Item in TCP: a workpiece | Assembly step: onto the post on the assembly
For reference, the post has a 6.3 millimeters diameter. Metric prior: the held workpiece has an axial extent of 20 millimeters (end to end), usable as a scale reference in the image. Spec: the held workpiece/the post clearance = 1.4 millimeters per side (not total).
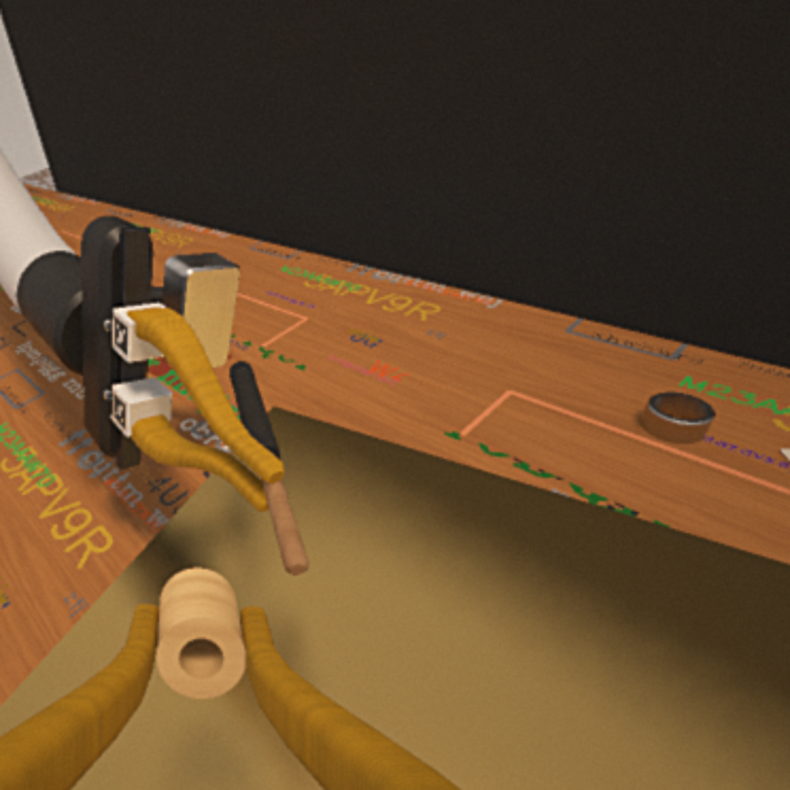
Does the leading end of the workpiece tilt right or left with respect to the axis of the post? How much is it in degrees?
Left, 2°
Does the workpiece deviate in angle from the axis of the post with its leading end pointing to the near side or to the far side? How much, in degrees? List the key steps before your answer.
If it were straight, the workpiece would be seen about 47° from end-on
It's seen about 31° from end-on
Its rear end leans 47 - 31 = 16° to the near side, so its leading end points to the far side
=> Far side, 16°
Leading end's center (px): (197, 602)
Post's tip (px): (297, 569)
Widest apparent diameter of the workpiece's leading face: 76 px
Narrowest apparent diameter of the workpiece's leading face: 69 px
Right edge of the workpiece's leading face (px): (235, 597)
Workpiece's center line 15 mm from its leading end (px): (200, 642)
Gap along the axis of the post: 8.4 mm
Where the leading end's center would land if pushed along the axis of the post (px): (196, 576)
